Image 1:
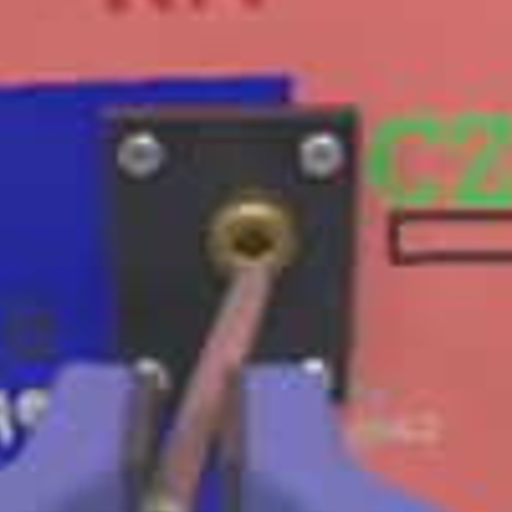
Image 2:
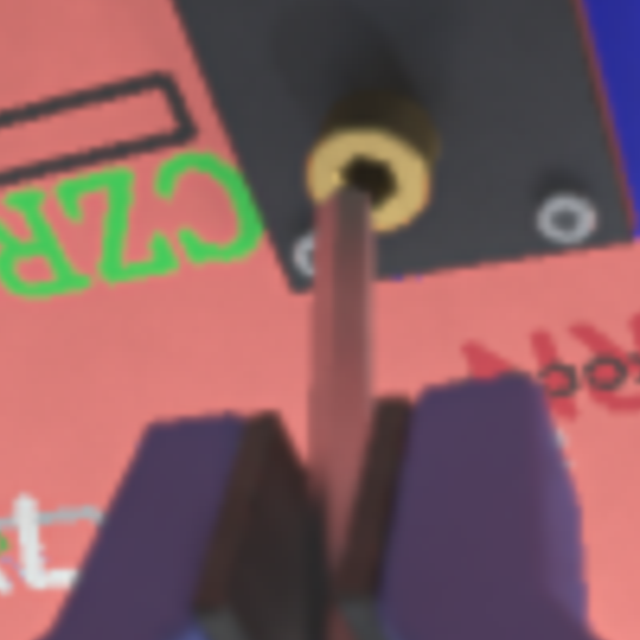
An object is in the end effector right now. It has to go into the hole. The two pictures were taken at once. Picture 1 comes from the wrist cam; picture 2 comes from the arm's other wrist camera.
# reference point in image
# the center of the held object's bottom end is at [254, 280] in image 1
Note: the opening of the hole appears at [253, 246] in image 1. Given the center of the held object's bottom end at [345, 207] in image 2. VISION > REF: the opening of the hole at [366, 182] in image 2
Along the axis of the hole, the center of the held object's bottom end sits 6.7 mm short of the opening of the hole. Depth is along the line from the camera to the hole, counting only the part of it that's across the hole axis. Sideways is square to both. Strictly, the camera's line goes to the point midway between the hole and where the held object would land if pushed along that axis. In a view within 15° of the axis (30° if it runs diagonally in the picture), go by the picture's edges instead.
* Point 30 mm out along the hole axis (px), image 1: [257, 352]
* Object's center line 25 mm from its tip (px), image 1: [219, 373]
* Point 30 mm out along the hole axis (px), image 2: [299, 412]
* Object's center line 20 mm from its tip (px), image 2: [342, 353]
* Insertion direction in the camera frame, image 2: [0.00, -0.65, 0.76]
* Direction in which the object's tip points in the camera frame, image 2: [-0.18, -0.61, 0.77]
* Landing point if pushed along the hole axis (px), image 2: [358, 164]
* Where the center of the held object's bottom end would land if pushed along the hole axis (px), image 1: [253, 259]
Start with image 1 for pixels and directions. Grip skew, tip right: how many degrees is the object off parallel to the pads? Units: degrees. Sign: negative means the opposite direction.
10
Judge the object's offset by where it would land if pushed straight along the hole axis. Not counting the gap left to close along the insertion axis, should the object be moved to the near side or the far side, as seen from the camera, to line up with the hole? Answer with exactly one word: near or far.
near
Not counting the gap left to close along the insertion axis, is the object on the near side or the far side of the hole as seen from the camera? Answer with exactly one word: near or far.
far
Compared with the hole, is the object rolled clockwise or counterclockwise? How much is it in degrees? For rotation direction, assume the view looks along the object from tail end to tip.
Unclear from this view: somewhere between 8° clockwise and 24° counterclockwise. I'd look again from closer, or from another side.
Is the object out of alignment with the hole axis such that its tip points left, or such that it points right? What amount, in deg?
Right, 10°
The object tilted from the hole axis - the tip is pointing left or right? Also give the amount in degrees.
Right, 10°
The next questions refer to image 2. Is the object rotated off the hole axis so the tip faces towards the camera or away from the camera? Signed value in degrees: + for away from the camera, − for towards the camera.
6
